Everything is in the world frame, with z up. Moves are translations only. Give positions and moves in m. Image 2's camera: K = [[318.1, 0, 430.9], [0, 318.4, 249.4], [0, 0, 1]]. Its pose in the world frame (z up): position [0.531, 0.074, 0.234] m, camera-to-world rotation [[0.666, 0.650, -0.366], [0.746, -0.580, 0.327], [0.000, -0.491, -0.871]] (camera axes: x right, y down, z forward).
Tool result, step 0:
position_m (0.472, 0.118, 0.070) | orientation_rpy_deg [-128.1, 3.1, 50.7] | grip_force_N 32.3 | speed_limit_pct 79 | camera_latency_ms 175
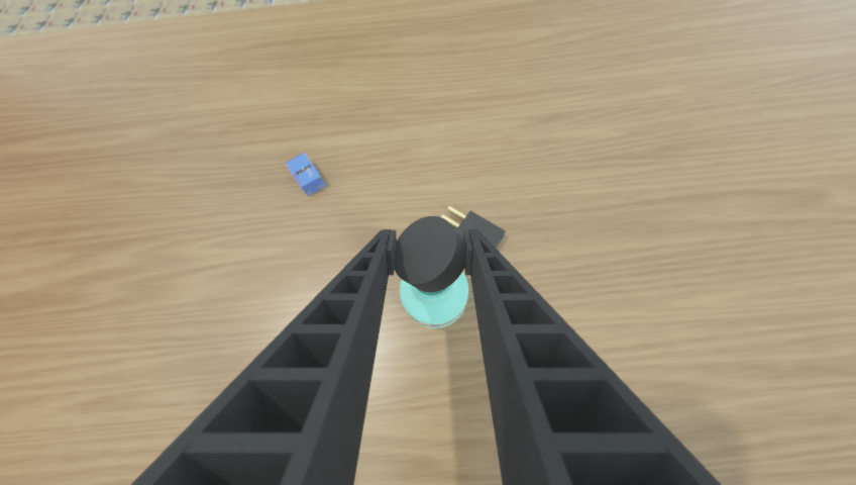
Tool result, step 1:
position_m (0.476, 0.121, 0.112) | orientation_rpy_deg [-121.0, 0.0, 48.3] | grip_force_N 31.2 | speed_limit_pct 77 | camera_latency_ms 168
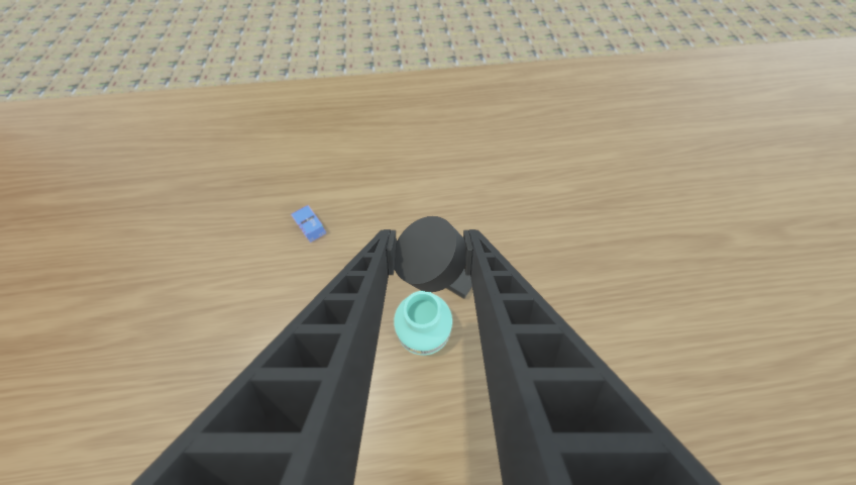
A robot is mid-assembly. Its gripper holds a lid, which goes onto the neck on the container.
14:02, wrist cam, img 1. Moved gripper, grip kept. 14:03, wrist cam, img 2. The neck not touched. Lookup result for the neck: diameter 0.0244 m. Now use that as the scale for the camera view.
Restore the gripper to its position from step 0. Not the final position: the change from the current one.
(-0.004, -0.003, -0.042)
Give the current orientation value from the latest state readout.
[-121.0, 0.0, 48.3]
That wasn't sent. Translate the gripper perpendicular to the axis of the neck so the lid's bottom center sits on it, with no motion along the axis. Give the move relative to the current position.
(-0.007, -0.004, 0.000)
